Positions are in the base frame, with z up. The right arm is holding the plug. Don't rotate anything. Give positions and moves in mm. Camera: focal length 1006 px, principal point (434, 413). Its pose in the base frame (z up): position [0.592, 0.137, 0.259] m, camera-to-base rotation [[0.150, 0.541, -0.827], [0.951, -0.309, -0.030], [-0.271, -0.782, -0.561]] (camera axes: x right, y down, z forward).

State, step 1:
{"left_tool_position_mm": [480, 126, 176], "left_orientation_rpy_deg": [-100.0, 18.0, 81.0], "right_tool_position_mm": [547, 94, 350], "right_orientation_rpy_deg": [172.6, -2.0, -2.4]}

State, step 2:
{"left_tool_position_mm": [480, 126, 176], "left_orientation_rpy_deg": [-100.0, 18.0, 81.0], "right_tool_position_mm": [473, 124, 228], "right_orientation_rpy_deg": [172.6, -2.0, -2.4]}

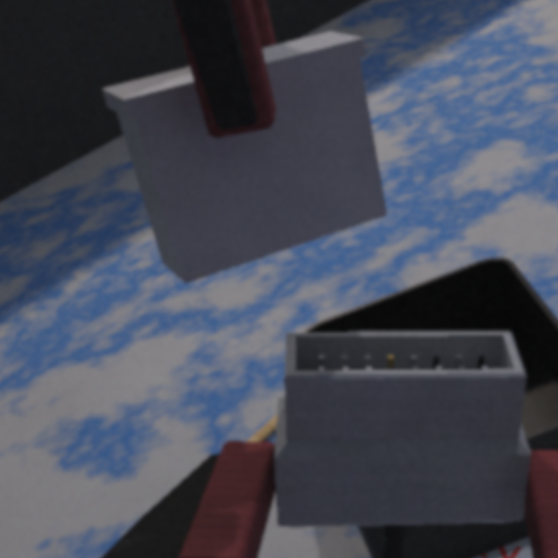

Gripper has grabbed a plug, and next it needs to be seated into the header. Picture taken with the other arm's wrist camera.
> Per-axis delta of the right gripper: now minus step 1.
[-74, 30, -122]

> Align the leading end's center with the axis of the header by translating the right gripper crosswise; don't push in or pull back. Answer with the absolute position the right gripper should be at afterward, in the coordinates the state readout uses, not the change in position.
[479, 139, 223]

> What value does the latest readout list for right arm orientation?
[172.6, -2.0, -2.4]
